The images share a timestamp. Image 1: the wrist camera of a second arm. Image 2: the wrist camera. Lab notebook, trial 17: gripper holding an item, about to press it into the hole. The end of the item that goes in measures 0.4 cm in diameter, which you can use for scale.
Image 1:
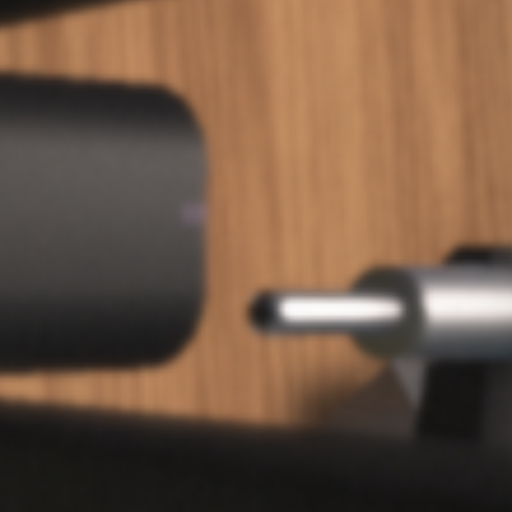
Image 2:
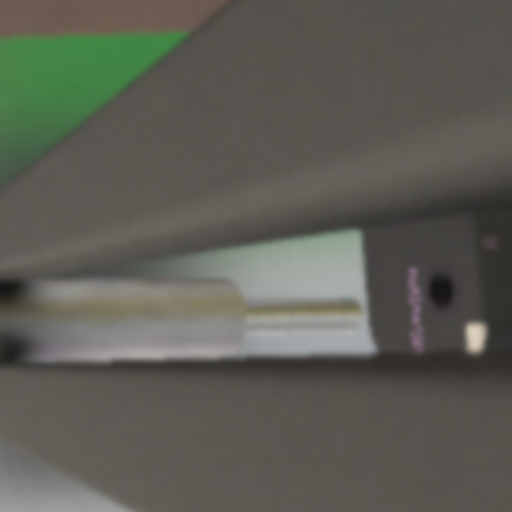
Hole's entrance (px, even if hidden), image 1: [116, 281]
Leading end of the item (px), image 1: [261, 313]
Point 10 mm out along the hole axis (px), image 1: [201, 280]
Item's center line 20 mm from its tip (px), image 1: [397, 312]
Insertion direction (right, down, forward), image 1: [-0.80, 0.00, -0.60]
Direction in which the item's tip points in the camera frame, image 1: [-0.76, -0.01, -0.65]
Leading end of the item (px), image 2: [356, 315]
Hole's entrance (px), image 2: [441, 290]
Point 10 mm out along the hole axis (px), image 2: [375, 295]
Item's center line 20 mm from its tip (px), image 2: [210, 317]
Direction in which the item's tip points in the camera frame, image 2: [0.92, -0.01, 0.40]
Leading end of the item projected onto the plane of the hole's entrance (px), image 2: [457, 306]
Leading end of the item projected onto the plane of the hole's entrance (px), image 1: [135, 315]
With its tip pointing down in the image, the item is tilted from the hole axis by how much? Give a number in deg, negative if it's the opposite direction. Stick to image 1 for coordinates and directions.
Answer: -0.6
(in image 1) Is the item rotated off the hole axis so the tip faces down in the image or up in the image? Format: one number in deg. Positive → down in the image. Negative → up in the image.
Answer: -0.6
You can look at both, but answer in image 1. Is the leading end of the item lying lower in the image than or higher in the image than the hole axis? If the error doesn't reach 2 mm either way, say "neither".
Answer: Lower
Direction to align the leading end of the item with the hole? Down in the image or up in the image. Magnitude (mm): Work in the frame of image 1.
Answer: 3 mm up
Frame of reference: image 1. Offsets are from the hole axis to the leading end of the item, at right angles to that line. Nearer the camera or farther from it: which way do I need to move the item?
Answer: Farther from it.
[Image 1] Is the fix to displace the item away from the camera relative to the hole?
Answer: Yes
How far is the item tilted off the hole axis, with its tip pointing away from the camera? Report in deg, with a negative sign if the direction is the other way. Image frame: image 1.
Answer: -3.4
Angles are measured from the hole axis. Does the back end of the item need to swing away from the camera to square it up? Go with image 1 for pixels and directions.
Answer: No
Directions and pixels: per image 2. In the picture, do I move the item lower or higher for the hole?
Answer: Move it higher in the picture.
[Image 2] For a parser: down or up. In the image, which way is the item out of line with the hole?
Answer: down
